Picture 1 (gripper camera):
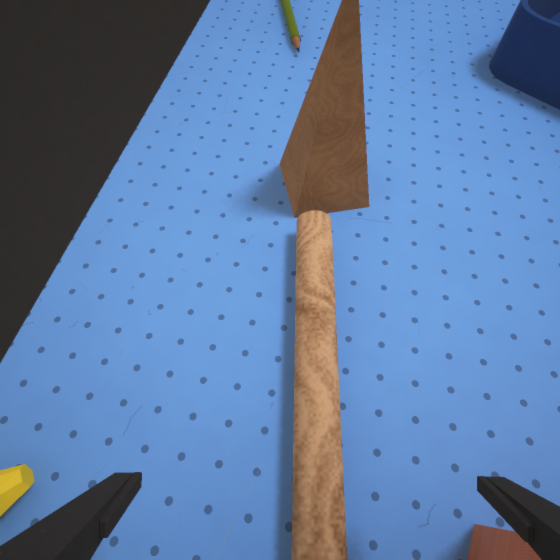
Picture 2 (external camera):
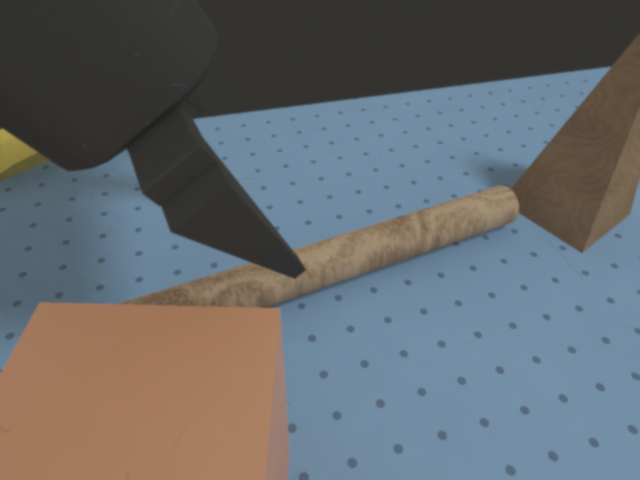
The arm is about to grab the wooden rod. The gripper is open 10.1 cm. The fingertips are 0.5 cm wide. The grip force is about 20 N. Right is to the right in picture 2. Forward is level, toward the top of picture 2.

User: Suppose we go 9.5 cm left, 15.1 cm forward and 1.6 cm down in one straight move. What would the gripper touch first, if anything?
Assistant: Nothing
